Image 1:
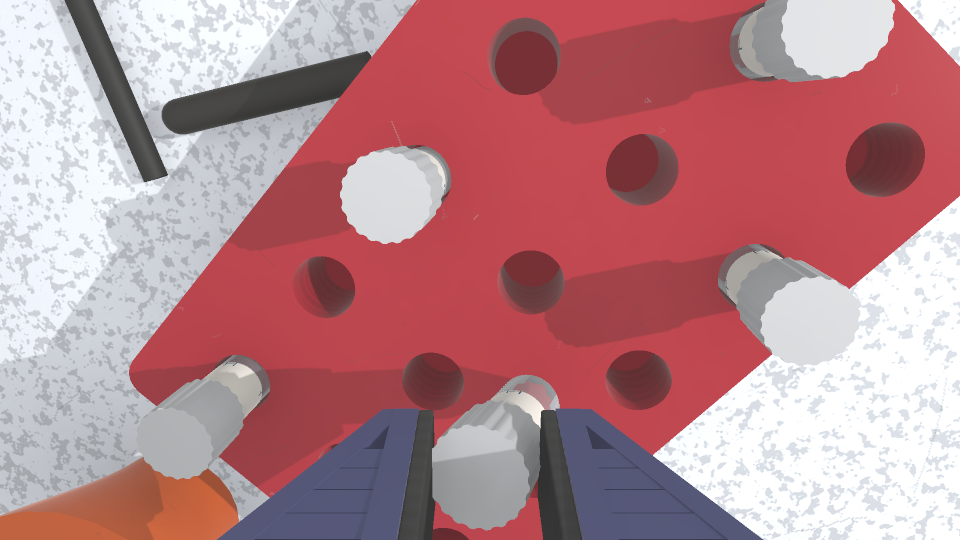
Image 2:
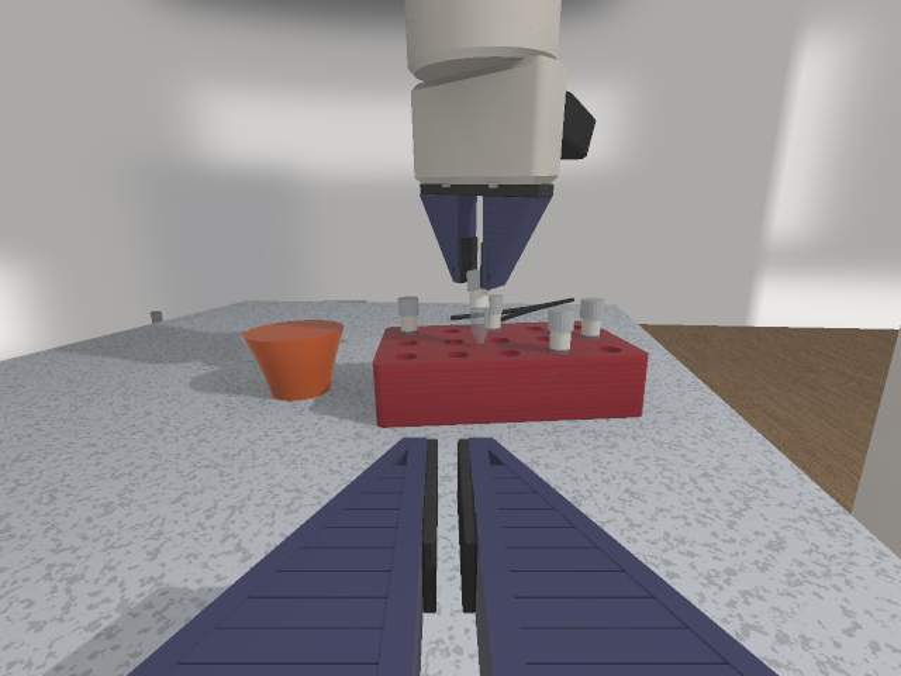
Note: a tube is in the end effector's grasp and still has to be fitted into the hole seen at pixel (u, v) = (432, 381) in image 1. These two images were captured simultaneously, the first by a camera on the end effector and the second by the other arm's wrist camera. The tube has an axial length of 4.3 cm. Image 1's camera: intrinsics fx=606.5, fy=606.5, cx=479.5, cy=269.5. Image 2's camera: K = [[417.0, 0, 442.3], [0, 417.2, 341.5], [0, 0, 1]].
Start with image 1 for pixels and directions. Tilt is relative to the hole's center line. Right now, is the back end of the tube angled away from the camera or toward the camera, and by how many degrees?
Toward the camera, 9 degrees
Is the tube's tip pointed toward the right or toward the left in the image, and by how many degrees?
Toward the right, 13°
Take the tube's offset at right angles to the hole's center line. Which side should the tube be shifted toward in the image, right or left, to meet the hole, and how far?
Left, 21.3 mm
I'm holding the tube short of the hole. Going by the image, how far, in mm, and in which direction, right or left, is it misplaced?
21.3 mm, right
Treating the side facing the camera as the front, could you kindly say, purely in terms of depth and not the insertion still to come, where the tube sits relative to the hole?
In front of it
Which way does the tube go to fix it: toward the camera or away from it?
Away from the camera, 3.9 mm.
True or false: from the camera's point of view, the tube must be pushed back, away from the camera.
True
